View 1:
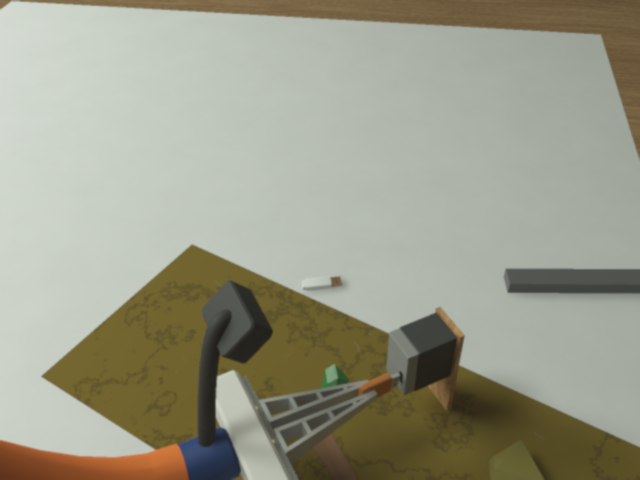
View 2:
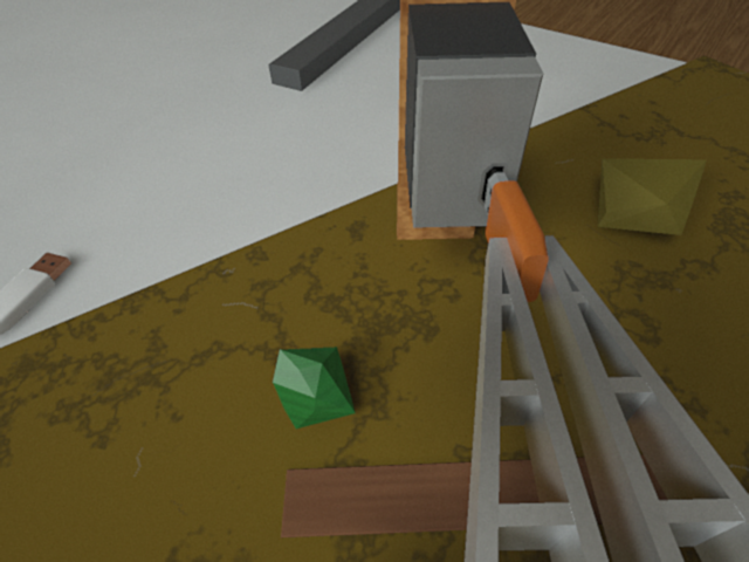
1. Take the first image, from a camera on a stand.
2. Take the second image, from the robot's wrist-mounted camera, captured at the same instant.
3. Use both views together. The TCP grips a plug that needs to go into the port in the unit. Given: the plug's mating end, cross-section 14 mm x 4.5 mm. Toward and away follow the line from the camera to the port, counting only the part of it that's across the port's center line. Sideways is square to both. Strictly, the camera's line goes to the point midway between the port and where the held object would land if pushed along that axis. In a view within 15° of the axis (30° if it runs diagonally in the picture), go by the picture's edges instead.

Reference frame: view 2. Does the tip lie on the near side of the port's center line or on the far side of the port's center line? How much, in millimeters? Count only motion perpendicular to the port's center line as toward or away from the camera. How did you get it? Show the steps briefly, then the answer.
View 2: tip at [493, 192], port at [491, 186]
View 1: tip at [397, 378], port at [400, 377]
Let g be the gap along the axis, d the offset away from view 2's camera, and s the offset to the right in view 2
s ≈ 0.0 mm
In view 2 it looks 2.0 mm out along the axis: 0.64 g + 0.76 d = 2.0
In view 1 it looks 3.0 mm out along the axis: 0.94 g + 0.22 d - 0.28 s = 3.0
Solving: g = 3.2 mm, d = -0.1 mm
So: 0.1 mm to the near side
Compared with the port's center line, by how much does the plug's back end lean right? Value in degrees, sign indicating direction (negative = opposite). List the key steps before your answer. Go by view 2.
Tip at [493, 192]
30 mm back along its center line: [521, 257]
If it were straight, that would be at [513, 264]
The difference has a component of 9.8 px right
At about 3.97 px/mm, that's 9.8 / 3.97 = 2.5 mm
Its back end leans asin(2.5 / 30) = 5° that way, so its tip points left
So: +5
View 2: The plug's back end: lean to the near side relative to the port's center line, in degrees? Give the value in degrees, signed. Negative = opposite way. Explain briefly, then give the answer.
Tip at [493, 192]
30 mm back along its center line: [521, 257]
If it were straight, that would be at [513, 264]
The difference has a component of 4.7 px to the near side
At about 2.49 px/mm, that's 4.7 / 2.49 = 1.9 mm
Its back end leans asin(1.9 / 30) = 4° that way, so its tip points to the far side
So: +4
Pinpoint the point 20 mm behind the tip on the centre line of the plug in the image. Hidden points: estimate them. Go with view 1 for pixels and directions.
[378, 386]
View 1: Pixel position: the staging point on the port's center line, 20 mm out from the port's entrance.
[380, 385]
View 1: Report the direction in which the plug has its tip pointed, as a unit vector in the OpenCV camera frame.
[0.87, -0.27, 0.41]
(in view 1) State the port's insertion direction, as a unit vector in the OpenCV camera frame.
[0.90, -0.31, 0.32]
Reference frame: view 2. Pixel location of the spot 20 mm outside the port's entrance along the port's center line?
[503, 230]
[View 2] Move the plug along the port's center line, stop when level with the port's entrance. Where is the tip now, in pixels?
[491, 185]
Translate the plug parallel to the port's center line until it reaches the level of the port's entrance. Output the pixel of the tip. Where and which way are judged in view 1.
[400, 377]
